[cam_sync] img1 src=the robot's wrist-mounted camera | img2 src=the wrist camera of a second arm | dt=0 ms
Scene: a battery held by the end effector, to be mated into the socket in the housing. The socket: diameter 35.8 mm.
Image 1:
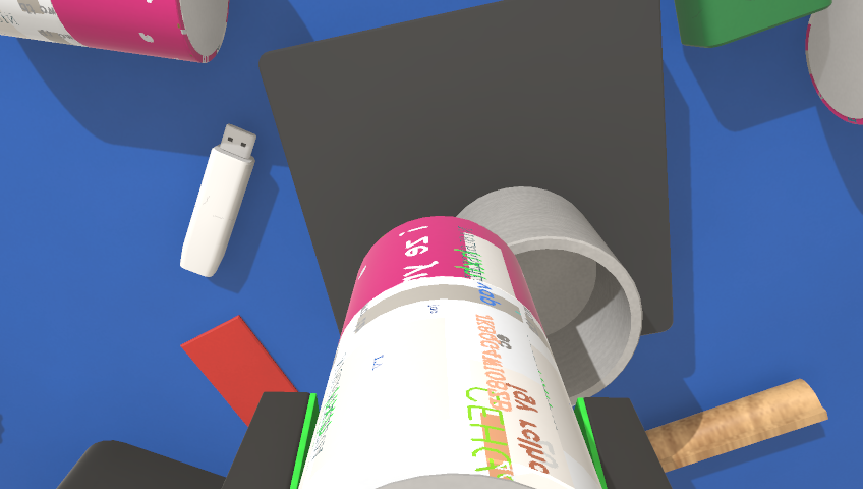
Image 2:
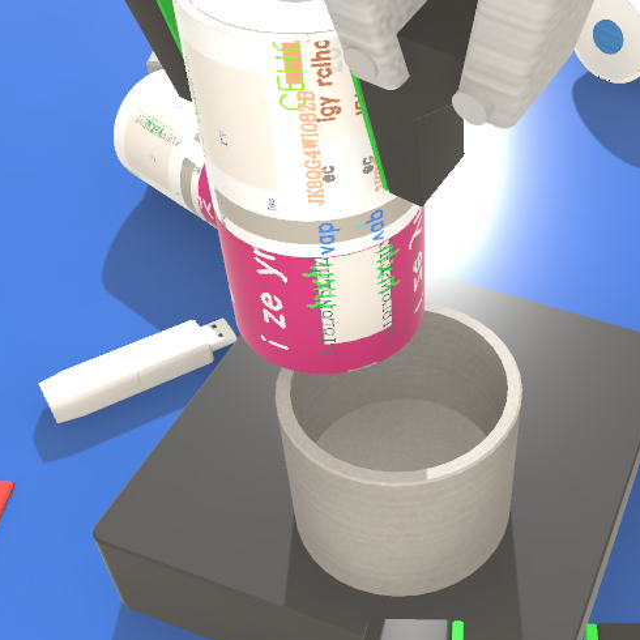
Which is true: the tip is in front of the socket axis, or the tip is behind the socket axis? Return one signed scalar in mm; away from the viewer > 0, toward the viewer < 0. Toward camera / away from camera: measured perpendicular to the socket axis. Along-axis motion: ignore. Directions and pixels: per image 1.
-12.5
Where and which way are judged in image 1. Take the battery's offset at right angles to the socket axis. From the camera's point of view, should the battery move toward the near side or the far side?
Toward the far side.
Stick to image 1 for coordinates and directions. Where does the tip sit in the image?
(440, 295)
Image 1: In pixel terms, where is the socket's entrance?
(541, 330)
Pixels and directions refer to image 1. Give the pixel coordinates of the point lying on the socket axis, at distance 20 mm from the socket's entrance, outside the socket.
(564, 393)
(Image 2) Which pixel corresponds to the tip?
(331, 306)
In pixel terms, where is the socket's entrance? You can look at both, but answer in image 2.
(399, 384)
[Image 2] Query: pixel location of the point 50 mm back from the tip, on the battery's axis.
(305, 50)
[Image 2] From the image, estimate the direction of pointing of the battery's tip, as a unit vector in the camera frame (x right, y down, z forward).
[-0.05, 0.68, 0.73]
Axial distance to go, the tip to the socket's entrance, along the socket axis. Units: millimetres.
0.2 mm
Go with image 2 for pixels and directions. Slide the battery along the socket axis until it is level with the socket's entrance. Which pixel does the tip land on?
(331, 306)
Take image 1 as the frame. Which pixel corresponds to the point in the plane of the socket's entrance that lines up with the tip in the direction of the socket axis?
(440, 294)
